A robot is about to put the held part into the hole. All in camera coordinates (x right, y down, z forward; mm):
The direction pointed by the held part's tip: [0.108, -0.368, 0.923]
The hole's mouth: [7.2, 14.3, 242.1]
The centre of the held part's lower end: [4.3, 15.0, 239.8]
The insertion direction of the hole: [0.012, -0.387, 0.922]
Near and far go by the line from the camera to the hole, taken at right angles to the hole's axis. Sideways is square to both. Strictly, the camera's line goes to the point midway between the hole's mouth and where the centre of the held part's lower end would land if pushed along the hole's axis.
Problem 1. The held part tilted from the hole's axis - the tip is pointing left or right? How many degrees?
Right, 5.4°
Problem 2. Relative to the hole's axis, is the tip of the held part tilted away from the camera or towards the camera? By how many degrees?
Away, 1.2°
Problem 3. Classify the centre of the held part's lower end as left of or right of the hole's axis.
Left
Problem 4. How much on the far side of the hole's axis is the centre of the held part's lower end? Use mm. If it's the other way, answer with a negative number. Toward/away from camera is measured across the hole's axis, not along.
-0.4
